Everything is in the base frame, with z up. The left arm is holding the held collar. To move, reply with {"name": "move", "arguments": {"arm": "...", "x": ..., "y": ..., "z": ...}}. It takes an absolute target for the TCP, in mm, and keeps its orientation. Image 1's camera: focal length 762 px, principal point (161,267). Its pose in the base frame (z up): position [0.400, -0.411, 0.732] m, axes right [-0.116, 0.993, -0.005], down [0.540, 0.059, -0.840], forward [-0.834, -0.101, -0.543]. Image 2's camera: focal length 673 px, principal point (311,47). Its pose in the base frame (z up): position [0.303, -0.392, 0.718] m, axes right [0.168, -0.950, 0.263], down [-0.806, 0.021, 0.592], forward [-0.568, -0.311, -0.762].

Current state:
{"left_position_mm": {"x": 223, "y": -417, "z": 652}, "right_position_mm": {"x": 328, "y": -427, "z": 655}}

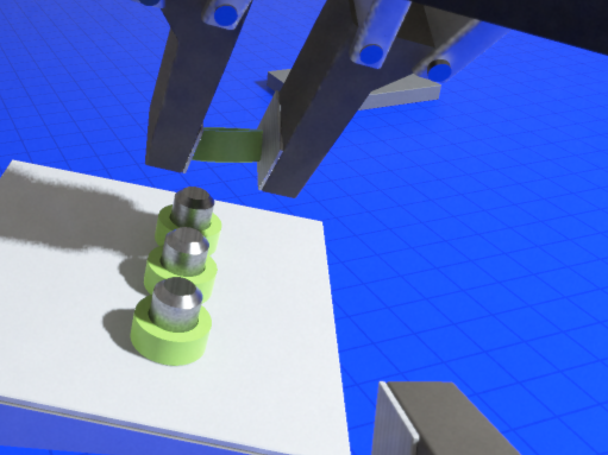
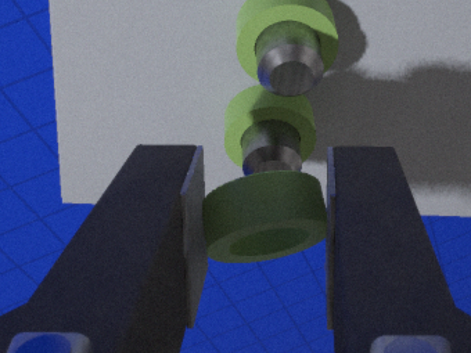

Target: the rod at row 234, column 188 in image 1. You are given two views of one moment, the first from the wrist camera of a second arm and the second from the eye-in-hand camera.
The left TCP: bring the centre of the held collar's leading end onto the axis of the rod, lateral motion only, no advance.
{"name": "move", "arguments": {"arm": "left", "x": 232, "y": -422, "z": 653}}
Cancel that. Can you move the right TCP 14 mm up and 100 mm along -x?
{"name": "move", "arguments": {"arm": "right", "x": 228, "y": -427, "z": 669}}
